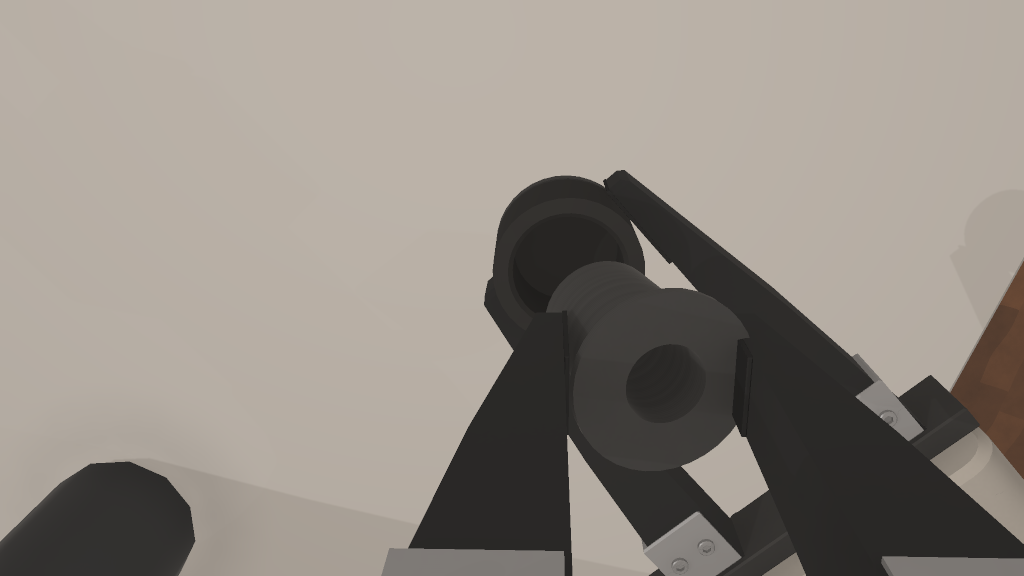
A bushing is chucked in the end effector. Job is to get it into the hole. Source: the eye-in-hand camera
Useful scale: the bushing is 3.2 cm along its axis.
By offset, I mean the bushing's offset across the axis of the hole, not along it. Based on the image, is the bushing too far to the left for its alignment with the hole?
No
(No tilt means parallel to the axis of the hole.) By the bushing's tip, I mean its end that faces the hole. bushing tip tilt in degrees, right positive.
-14
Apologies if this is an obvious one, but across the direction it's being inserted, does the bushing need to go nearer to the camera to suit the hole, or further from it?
nearer
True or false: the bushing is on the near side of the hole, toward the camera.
False
